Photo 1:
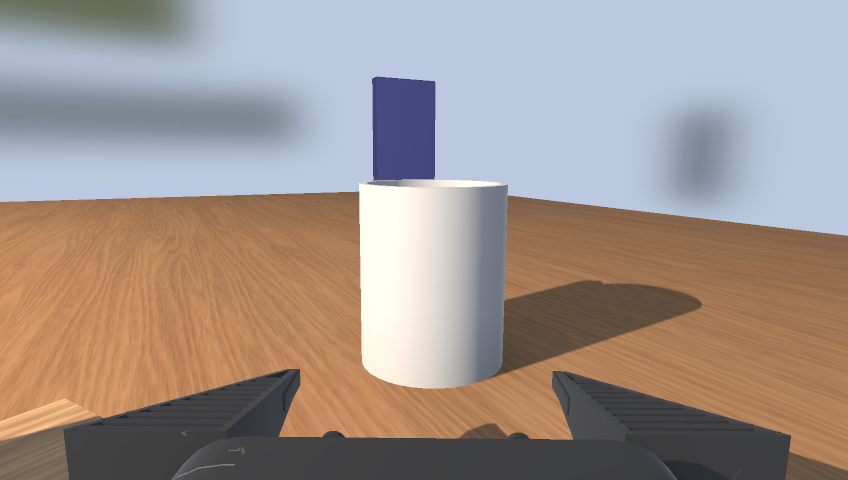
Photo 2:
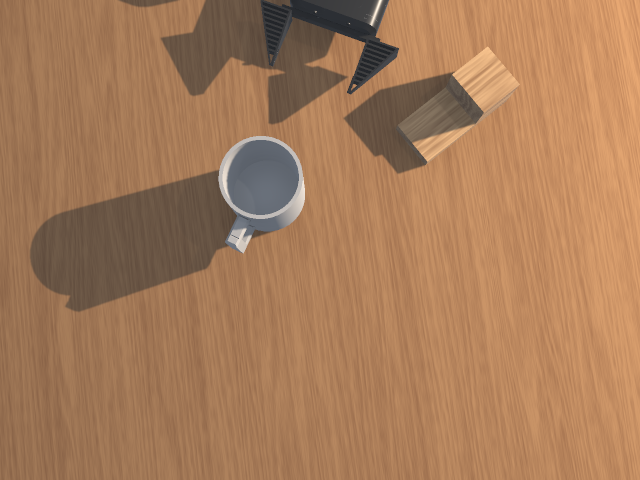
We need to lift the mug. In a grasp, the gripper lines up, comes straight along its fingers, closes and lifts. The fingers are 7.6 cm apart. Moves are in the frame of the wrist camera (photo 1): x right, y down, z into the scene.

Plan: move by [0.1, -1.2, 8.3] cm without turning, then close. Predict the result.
A finger catches its edge, and pushes it aside.
